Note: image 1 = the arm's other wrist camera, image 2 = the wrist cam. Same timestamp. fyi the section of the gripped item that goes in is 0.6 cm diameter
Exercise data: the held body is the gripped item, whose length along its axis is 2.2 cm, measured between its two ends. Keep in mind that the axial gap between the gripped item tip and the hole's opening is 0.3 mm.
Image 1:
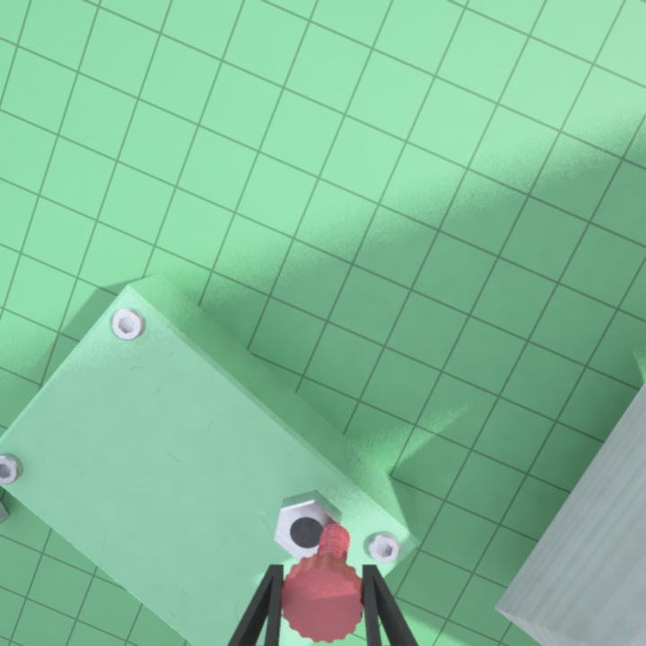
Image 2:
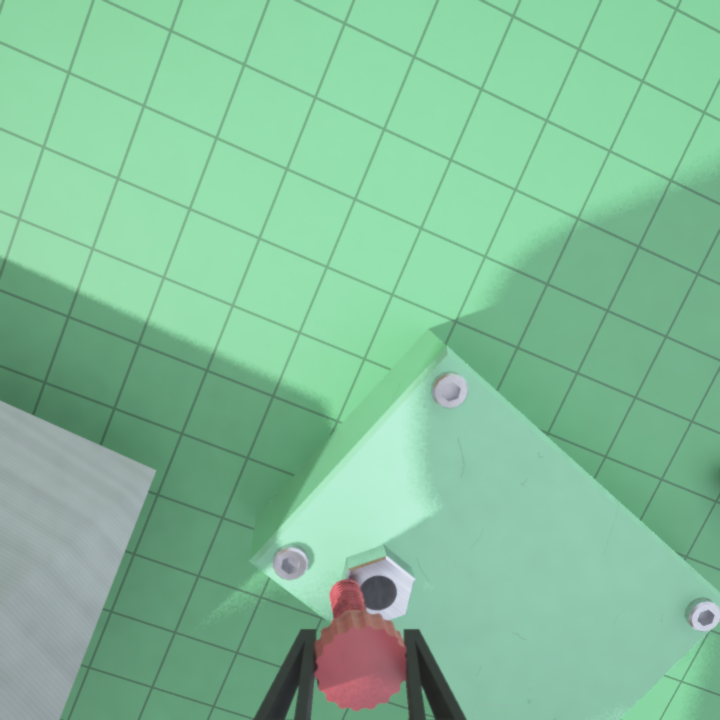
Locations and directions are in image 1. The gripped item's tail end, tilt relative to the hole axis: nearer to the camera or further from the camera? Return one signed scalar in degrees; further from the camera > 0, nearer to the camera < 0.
1

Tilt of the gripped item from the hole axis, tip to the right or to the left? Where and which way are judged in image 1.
right

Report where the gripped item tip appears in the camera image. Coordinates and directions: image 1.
[336, 536]

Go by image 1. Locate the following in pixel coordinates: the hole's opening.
[306, 532]

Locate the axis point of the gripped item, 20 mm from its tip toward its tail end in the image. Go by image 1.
[322, 598]

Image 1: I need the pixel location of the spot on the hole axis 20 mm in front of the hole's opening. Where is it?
[294, 593]

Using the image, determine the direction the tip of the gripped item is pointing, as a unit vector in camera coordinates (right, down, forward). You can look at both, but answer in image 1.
[0.13, -0.20, 0.97]

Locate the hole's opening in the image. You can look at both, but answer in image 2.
[378, 593]

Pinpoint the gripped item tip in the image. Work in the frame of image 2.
[345, 593]

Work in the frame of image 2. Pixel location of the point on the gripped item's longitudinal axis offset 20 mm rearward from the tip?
[360, 660]

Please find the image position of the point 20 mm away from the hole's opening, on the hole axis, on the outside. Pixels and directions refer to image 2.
[391, 660]

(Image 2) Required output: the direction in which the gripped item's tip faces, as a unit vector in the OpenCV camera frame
[-0.13, -0.20, 0.97]

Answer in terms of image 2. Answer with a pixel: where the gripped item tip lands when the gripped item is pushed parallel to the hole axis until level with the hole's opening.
[345, 592]

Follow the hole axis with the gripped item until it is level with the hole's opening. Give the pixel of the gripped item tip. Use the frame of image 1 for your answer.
[336, 535]

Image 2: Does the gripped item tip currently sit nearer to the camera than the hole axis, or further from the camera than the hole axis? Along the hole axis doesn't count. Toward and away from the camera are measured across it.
nearer

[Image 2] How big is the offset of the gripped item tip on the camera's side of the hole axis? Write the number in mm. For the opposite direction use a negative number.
1

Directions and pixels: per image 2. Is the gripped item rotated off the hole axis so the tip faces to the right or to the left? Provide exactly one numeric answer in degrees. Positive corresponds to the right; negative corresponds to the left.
-3

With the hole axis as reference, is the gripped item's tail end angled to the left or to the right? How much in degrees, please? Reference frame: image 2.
right, 3°
